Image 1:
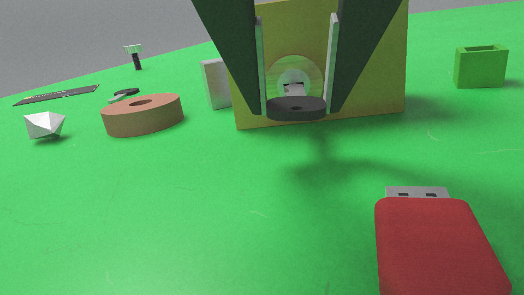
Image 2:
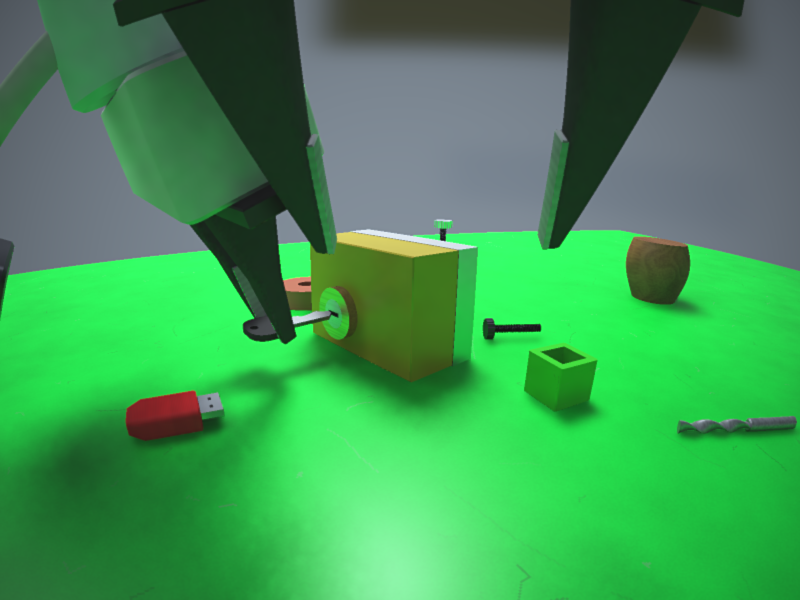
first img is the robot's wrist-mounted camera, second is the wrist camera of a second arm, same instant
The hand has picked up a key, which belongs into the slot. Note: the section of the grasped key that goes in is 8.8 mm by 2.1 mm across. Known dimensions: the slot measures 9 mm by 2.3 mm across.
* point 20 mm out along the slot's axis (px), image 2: [298, 321]
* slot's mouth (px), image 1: [293, 85]
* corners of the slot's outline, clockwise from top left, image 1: [283, 84], [303, 81], [303, 86], [283, 89]
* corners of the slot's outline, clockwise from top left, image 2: [328, 309], [338, 313], [338, 318], [328, 313]
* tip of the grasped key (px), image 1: [292, 85]
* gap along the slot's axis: 2 mm
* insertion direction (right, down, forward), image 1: [0.04, -0.40, 0.92]
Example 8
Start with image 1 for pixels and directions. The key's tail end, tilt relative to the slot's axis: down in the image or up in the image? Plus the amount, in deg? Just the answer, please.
0.0 degrees
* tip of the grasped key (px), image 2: [329, 313]
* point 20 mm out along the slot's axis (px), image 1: [295, 96]
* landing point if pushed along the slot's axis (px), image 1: [292, 84]
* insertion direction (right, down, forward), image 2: [0.74, -0.17, 0.65]
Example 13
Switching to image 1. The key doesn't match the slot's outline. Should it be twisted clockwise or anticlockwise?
anticlockwise
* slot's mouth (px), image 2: [333, 313]
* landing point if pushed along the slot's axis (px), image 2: [332, 312]
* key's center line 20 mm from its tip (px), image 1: [294, 97]
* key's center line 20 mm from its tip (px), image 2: [294, 321]
